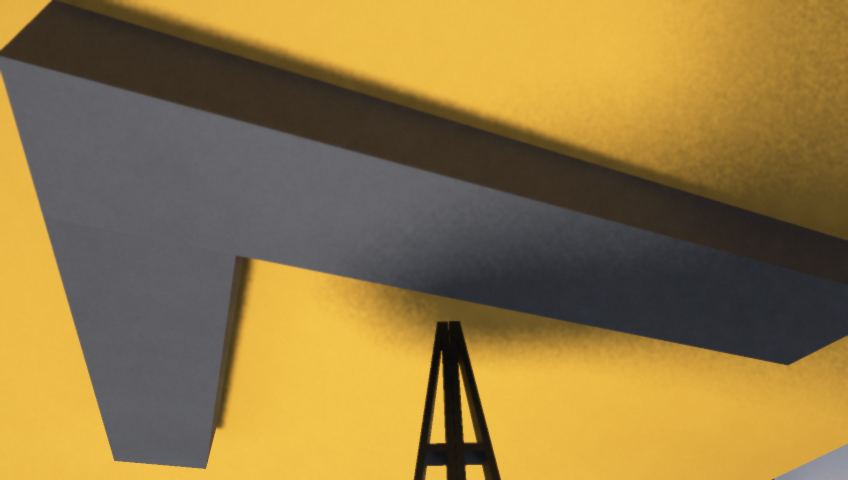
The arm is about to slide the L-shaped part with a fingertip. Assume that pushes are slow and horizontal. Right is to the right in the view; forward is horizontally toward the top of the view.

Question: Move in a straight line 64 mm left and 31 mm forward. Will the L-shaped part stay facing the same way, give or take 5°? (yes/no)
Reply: yes

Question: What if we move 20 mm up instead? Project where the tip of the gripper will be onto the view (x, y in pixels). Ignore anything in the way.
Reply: (454, 412)

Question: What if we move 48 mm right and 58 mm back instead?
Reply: (590, 420)

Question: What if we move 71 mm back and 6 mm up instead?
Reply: (442, 454)

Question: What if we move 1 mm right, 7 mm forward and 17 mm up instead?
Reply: (457, 382)
